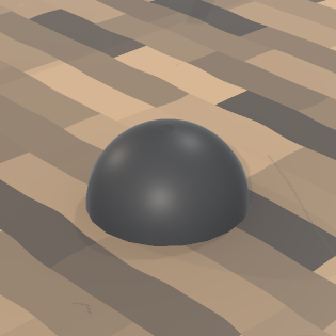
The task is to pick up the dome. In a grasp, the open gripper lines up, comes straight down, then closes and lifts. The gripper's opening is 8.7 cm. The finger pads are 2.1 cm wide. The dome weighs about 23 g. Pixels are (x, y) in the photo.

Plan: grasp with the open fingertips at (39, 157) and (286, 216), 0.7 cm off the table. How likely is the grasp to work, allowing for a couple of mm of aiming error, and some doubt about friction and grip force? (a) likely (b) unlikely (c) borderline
a
